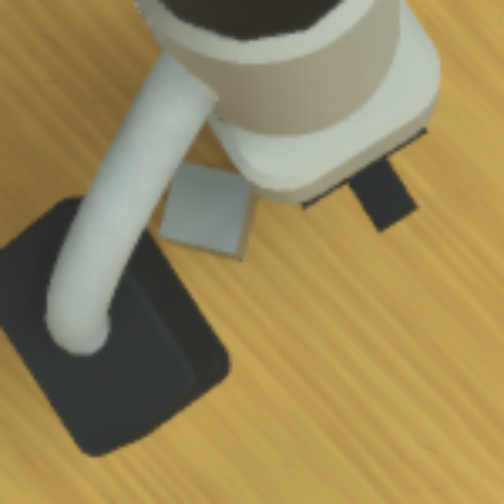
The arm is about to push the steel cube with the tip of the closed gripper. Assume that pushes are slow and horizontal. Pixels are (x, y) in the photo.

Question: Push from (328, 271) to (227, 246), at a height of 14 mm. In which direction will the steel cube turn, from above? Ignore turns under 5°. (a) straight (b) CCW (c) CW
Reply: c

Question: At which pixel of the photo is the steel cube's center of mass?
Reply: (211, 212)

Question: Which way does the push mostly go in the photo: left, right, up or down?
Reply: left
